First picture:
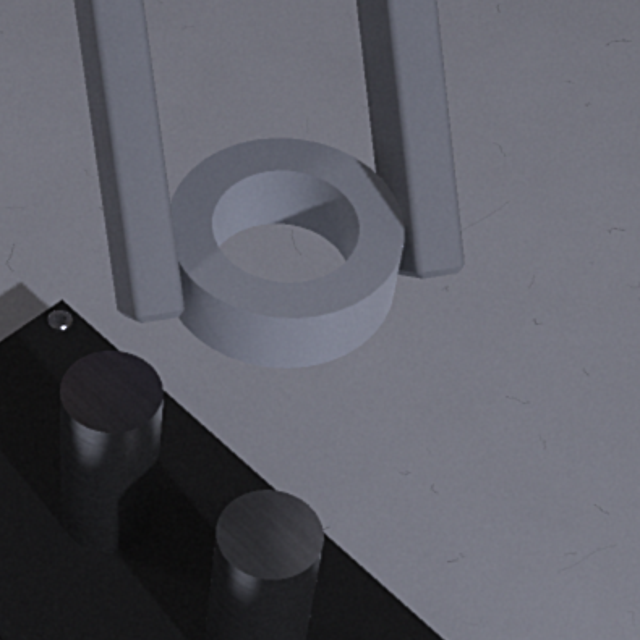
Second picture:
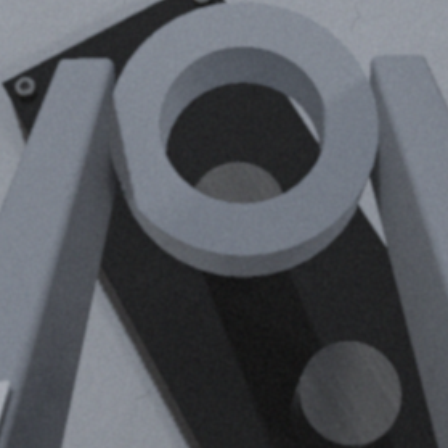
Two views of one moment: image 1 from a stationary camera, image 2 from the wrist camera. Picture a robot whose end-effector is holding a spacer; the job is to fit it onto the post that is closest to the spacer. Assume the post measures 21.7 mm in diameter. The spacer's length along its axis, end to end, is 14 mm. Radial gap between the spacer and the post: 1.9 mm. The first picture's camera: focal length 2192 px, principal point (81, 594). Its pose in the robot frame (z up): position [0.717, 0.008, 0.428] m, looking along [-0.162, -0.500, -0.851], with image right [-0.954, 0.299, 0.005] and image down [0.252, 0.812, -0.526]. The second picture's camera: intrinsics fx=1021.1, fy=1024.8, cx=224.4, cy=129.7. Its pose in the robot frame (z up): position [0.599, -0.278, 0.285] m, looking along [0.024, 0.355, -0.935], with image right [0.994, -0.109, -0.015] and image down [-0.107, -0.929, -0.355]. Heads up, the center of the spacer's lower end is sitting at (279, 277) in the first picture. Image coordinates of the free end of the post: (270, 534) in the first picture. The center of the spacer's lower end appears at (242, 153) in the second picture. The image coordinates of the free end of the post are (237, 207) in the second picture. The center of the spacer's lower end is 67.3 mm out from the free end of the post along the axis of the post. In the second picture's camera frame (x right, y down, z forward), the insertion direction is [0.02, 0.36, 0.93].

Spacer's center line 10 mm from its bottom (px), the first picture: (283, 240)
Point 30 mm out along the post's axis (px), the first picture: (282, 447)
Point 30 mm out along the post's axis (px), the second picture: (236, 164)
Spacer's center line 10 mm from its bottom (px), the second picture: (242, 132)
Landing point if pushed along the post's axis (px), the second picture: (242, 253)
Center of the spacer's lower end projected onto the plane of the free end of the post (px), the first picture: (252, 491)
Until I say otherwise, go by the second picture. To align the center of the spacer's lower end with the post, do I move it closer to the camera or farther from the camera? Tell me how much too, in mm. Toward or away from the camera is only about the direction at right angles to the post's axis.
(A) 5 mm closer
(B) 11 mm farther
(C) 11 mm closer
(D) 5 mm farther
B
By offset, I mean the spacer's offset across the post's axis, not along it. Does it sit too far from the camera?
No.
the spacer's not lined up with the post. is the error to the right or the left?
to the right
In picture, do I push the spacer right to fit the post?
No
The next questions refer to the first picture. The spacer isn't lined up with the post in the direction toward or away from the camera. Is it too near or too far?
Too far
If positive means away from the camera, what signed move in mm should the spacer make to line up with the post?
-10 mm
